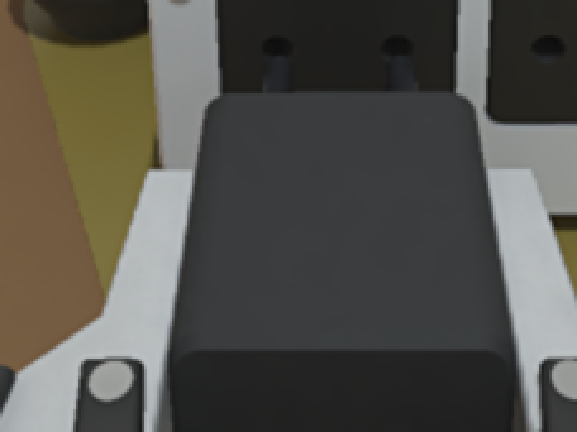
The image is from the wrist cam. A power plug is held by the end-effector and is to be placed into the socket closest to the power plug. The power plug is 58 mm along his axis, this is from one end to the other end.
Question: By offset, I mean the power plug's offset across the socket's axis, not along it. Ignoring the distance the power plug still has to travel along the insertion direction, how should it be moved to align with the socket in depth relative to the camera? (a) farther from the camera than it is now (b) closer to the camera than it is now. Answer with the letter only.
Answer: b
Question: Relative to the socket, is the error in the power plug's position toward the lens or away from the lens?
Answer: Away from the lens
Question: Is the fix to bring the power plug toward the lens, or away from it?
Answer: Toward the lens, 1 mm.
